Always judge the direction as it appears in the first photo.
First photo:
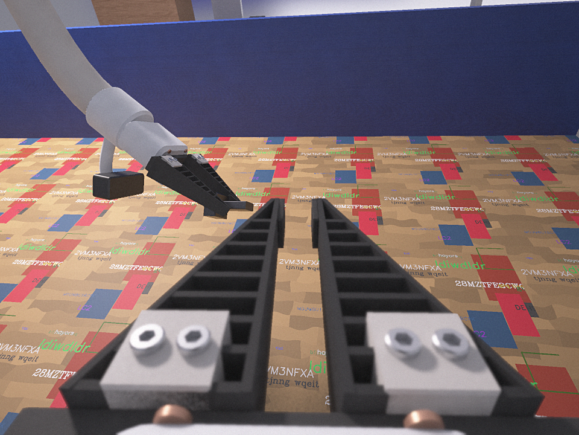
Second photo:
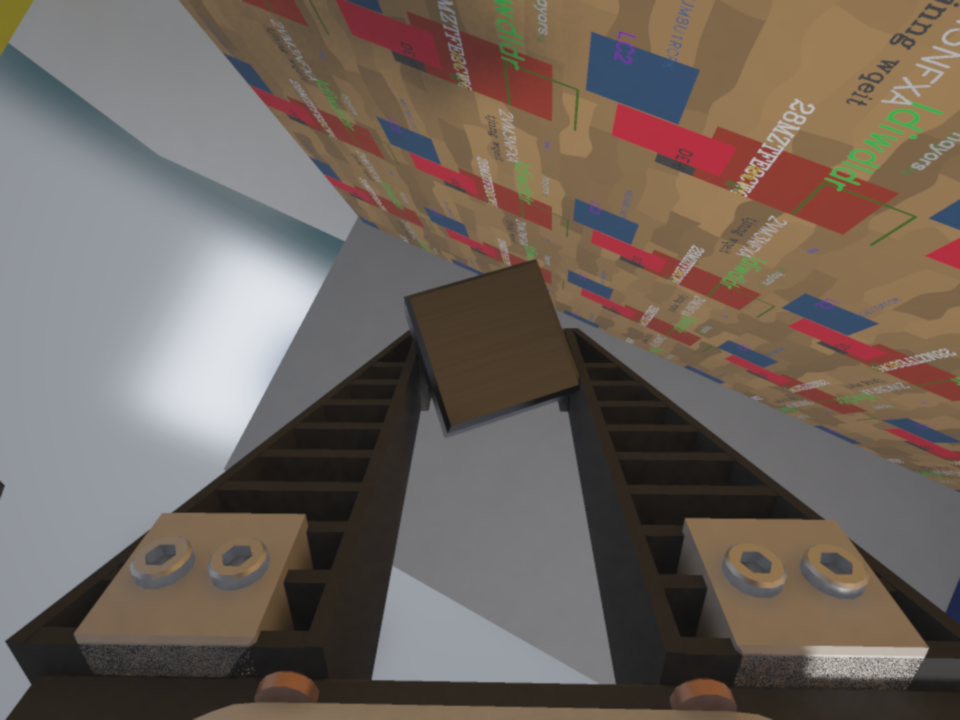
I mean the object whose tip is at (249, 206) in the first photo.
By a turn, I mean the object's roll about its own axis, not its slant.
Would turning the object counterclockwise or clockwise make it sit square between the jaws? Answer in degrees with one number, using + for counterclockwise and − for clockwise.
19
